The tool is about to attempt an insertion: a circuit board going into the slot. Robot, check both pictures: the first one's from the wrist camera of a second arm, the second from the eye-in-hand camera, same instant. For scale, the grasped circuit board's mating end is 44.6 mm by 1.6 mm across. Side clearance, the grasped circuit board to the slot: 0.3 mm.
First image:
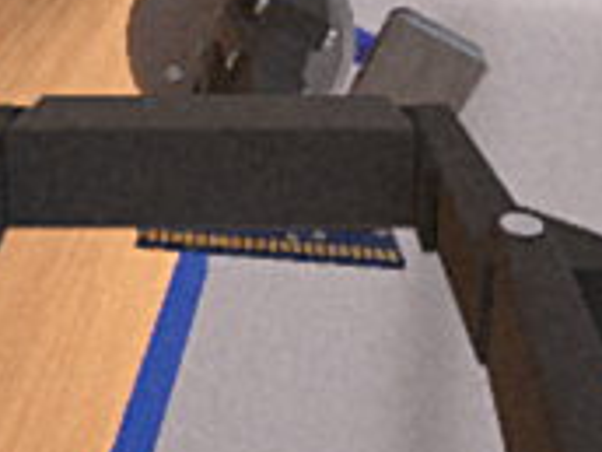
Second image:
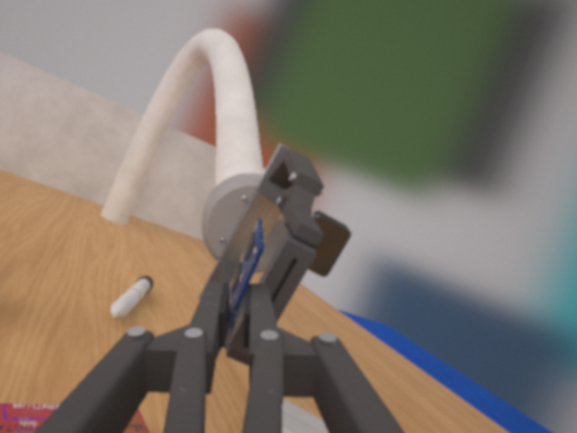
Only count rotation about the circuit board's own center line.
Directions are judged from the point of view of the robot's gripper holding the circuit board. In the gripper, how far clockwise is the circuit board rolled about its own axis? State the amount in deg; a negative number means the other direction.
21
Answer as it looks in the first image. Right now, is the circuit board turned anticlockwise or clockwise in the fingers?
anticlockwise
